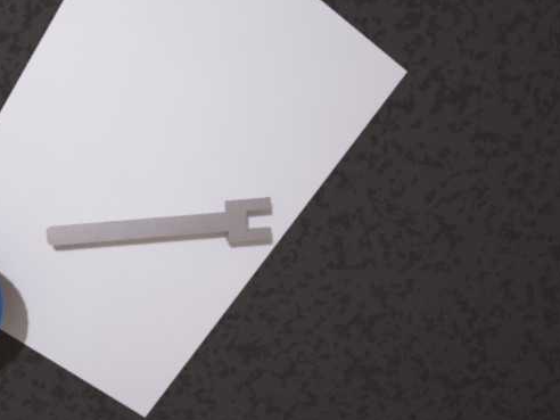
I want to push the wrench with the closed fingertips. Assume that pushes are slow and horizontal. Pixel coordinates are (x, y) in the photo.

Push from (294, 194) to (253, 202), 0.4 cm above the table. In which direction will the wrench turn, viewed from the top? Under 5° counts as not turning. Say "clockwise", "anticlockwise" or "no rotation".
no rotation
